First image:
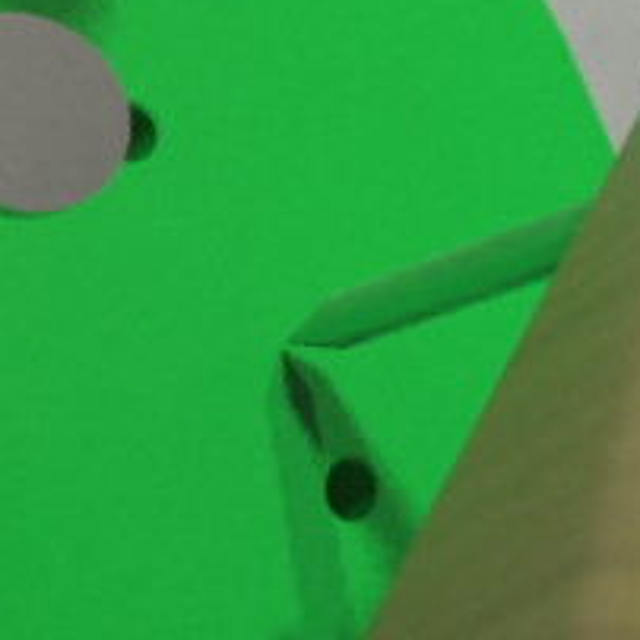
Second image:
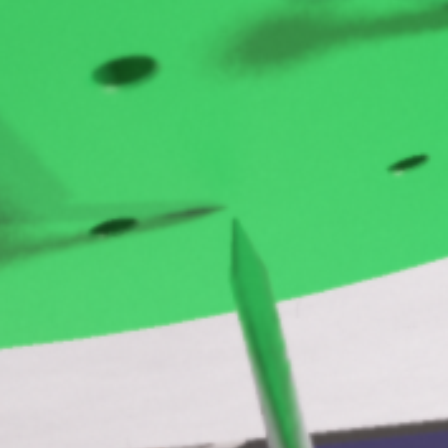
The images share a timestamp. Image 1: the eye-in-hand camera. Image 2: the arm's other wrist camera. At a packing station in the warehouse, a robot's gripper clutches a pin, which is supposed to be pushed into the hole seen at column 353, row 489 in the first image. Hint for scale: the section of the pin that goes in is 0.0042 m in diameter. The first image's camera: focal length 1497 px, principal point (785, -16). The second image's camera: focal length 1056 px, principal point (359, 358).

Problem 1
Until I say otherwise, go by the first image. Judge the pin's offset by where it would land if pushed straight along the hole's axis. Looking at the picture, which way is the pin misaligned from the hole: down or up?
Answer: Up

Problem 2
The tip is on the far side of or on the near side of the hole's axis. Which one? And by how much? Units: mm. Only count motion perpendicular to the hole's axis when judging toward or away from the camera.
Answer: near side, 1.9 mm

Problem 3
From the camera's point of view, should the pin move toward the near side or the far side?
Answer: Toward the far side.
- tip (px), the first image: (290, 340)
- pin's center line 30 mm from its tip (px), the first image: (566, 240)
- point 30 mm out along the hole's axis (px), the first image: (627, 389)
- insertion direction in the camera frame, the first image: [-0.76, 0.40, 0.51]
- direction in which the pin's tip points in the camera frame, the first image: [-0.78, 0.35, 0.52]
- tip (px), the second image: (235, 218)
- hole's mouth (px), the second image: (113, 228)
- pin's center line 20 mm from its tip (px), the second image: (279, 403)
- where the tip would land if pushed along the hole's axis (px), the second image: (231, 206)
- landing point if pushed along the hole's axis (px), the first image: (279, 345)
